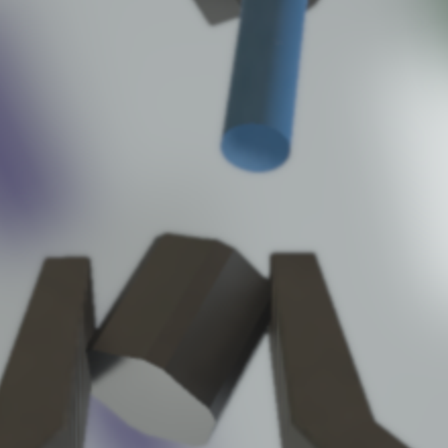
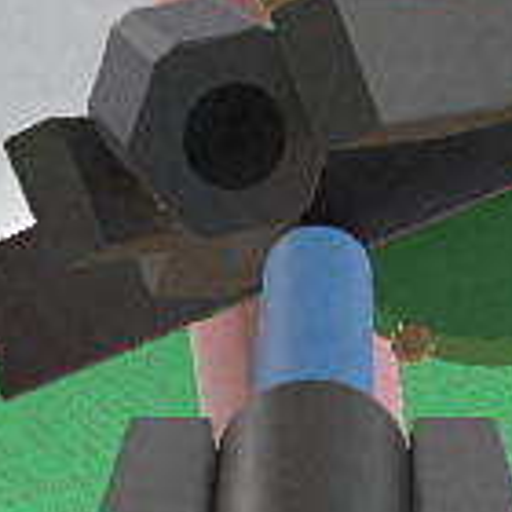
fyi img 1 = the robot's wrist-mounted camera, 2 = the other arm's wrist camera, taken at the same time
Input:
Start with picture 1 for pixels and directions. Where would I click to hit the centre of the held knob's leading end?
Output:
x=214, y=281

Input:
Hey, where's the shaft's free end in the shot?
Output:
x=255, y=149

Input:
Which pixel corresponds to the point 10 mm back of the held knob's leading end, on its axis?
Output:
x=170, y=356

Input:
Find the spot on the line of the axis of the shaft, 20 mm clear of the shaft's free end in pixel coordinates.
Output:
x=234, y=310

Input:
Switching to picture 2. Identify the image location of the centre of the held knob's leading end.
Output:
x=235, y=137

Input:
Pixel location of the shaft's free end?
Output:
x=317, y=276

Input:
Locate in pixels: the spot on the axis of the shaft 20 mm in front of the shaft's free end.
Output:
x=320, y=165

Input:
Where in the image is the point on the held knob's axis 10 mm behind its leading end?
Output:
x=201, y=109

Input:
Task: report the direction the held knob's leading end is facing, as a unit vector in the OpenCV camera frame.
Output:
[0.29, 0.44, -0.85]

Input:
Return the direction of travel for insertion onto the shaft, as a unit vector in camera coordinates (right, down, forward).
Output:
[-0.01, 0.58, -0.82]

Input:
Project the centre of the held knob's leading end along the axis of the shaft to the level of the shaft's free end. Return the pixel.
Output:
x=227, y=201

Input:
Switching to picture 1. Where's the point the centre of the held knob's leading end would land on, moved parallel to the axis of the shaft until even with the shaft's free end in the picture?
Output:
x=227, y=194

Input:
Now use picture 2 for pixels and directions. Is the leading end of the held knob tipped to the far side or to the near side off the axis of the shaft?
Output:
near side

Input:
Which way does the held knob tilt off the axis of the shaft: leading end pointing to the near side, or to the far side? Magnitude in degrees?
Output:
near side, 10 deg

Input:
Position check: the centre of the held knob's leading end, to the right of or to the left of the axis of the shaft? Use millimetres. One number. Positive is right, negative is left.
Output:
-6.4

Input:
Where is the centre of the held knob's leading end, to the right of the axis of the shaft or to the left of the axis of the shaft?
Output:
left

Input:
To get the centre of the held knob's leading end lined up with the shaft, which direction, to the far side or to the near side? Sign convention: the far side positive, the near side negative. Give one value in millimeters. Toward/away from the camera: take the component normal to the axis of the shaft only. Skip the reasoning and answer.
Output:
4.8

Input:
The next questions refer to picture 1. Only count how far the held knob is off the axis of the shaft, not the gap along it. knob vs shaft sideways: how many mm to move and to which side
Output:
2.3 mm, right
